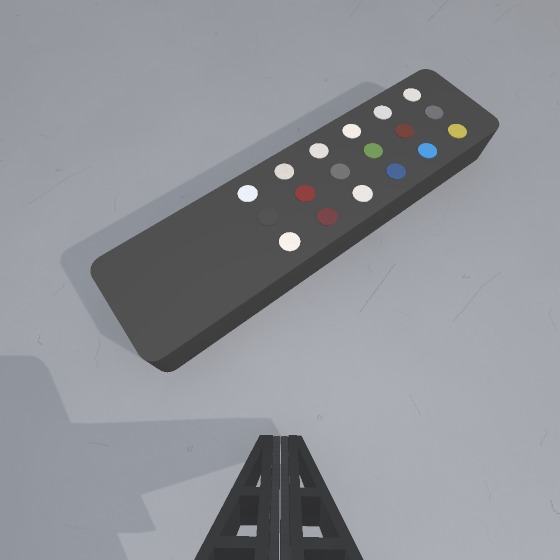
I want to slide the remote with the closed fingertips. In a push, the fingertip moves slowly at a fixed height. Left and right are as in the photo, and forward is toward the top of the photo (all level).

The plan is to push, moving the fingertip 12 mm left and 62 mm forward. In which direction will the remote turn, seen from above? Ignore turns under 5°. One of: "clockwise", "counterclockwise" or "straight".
clockwise
